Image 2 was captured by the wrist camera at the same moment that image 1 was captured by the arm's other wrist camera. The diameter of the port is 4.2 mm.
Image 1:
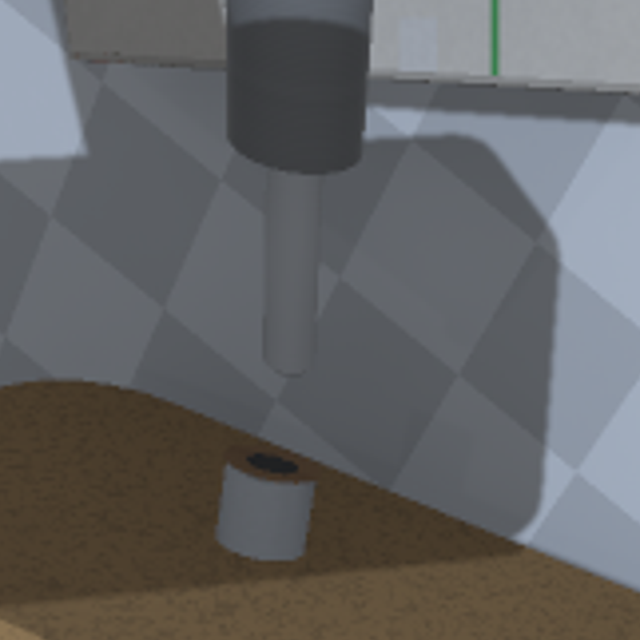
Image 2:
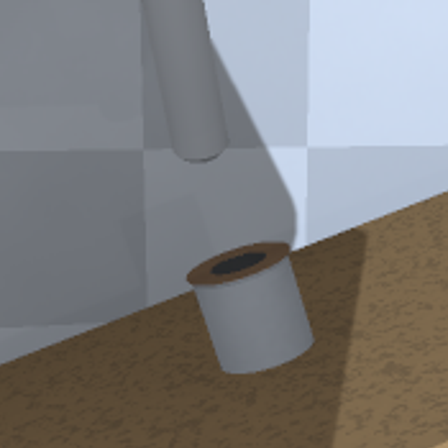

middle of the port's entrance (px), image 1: [272, 464]
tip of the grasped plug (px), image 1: [288, 366]
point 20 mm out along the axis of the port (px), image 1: [312, 213]
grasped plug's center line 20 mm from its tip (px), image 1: [296, 112]
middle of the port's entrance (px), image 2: [238, 263]
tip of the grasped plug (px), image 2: [202, 152]
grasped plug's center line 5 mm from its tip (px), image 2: [189, 85]
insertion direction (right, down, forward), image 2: [0.26, 0.83, 0.48]
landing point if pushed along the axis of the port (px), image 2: [238, 263]
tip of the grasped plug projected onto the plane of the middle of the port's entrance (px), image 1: [273, 464]
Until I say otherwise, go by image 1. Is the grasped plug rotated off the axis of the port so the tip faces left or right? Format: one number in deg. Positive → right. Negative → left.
6
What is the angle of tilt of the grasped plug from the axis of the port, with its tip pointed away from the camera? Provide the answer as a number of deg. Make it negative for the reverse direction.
17
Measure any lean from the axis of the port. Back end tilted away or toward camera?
toward
